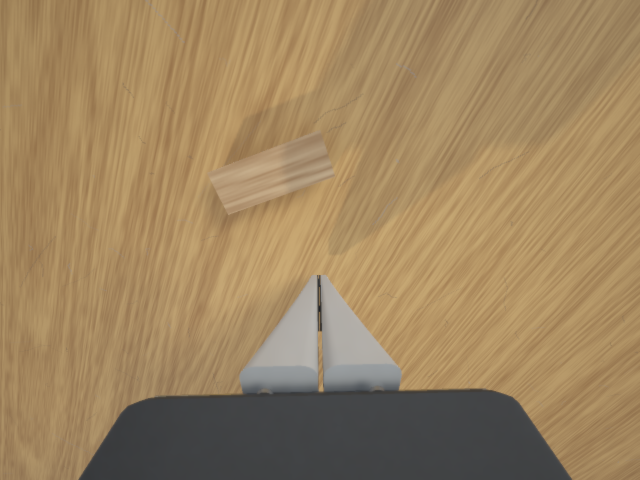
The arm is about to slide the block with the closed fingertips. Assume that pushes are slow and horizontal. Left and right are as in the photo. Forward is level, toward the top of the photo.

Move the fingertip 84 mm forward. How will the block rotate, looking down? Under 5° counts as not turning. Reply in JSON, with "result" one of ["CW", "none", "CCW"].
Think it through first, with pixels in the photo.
The push goes from [318, 281] to [318, 123].
In the photo, it goes mostly up.
The center of mass is at [275, 171].
The push's line passes right of the center of mass.
Pushing up, right of the center of mass, turns it counterclockwise.
Answer: {"result": "CCW"}

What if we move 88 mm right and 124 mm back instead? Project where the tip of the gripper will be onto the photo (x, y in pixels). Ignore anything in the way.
[434, 419]

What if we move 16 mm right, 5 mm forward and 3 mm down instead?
[346, 272]

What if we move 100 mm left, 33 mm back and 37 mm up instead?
[117, 380]

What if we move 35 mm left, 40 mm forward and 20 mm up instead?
[242, 228]

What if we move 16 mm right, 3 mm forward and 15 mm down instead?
[344, 264]

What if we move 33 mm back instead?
[319, 327]
